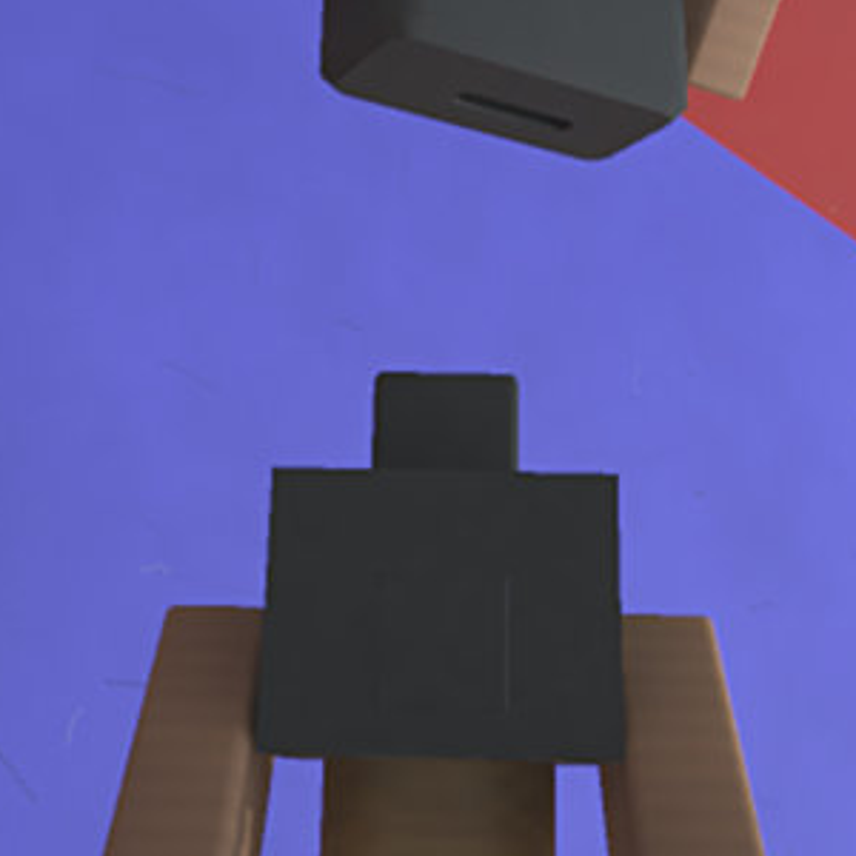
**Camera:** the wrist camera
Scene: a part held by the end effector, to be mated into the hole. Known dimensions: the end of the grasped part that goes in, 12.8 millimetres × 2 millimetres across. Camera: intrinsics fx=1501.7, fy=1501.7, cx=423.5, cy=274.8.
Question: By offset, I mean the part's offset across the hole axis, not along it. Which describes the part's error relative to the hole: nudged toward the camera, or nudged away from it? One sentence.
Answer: It's nudged toward the camera.

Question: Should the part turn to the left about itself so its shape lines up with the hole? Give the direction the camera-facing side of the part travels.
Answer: no

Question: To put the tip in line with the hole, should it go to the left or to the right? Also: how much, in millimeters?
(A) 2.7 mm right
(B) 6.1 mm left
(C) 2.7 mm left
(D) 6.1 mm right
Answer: D

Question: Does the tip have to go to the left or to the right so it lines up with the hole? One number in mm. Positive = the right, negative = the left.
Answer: 6.1
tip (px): (446, 375)
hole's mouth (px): (514, 112)
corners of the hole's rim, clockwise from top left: (452, 101), (464, 92), (573, 123), (560, 131)
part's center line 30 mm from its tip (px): (439, 728)
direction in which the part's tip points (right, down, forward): [0.02, -0.95, 0.32]
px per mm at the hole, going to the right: 10.2
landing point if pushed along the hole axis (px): (451, 88)
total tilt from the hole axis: 0°
